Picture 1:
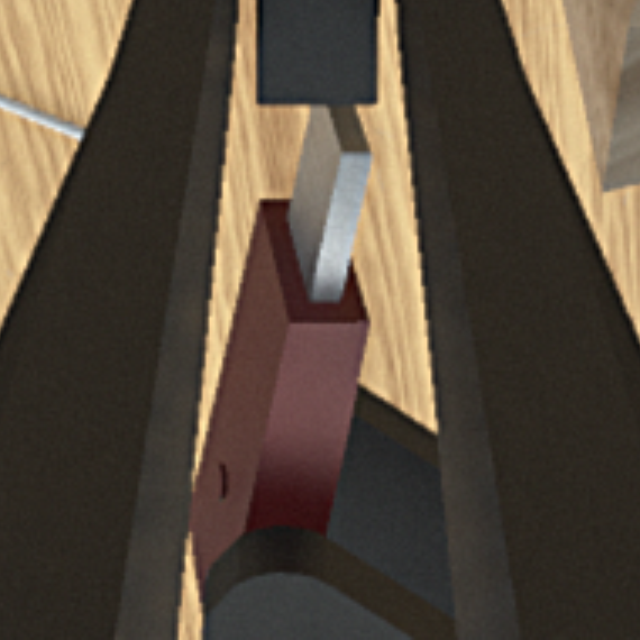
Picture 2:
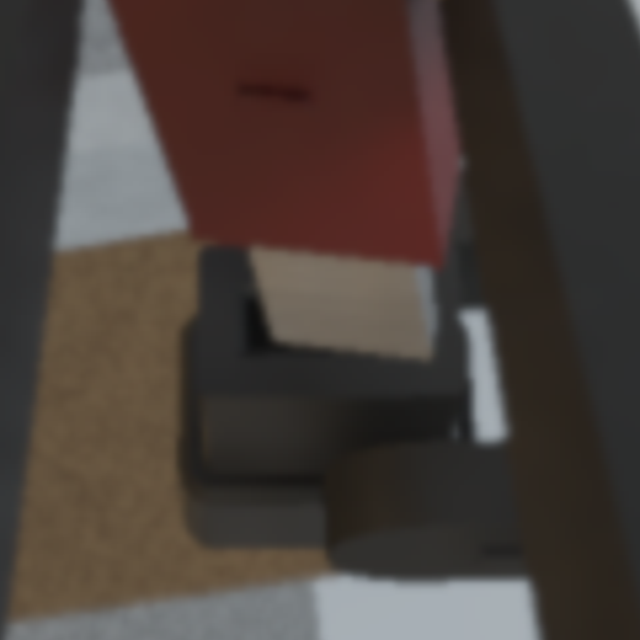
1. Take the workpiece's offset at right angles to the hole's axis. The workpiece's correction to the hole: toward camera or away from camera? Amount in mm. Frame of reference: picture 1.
Away from camera, 1.2 mm.
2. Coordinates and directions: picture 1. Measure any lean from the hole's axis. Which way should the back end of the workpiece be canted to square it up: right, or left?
It should be canted right.
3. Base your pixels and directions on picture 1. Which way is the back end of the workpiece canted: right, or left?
It's canted left.
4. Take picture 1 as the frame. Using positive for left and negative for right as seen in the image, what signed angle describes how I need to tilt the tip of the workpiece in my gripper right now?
10°
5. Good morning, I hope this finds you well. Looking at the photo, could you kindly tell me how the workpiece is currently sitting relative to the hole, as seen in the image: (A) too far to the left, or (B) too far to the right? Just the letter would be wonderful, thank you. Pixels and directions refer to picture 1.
B
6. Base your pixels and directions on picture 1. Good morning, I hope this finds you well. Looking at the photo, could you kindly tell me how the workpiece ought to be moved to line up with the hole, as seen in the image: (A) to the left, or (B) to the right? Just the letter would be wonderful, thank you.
A
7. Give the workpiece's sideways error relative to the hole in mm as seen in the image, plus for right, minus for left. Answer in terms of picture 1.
+2.0 mm
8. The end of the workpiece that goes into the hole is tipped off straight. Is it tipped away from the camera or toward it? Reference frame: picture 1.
toward
